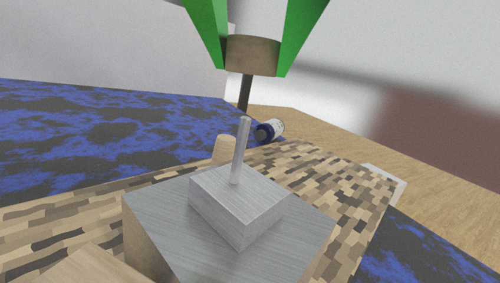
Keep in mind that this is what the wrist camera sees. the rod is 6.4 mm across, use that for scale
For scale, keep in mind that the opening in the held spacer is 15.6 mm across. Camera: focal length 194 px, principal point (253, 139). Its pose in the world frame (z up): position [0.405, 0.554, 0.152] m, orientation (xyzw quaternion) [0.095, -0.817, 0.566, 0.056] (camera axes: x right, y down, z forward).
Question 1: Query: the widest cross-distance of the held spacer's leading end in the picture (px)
52
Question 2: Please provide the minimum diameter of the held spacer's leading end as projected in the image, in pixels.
2
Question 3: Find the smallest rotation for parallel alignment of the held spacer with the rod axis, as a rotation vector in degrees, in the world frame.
[0, -4, 0]
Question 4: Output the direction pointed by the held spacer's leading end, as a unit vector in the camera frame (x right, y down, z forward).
[-0.12, 0.93, 0.34]
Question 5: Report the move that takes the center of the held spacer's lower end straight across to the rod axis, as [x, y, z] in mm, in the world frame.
[-2.1, 0.0, 0.0]
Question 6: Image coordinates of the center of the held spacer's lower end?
(250, 73)
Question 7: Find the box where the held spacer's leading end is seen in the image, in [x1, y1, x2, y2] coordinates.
[224, 70, 276, 77]
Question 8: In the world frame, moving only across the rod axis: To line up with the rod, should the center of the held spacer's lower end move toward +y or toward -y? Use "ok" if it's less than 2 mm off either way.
ok
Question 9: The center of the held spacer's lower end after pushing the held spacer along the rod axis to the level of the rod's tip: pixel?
(242, 116)
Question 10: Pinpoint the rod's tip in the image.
(246, 117)
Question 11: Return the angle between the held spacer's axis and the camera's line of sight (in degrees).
88
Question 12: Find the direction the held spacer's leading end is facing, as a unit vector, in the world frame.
[-0.08, 0.01, -1.00]
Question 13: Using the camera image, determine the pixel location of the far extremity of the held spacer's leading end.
(251, 73)
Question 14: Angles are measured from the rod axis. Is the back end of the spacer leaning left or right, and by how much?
Left, 4°
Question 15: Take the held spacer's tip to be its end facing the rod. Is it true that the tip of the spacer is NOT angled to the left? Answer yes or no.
yes
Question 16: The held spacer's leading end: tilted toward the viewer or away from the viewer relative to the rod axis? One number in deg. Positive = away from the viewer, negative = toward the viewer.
-1
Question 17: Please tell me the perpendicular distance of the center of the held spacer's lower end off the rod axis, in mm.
2.1
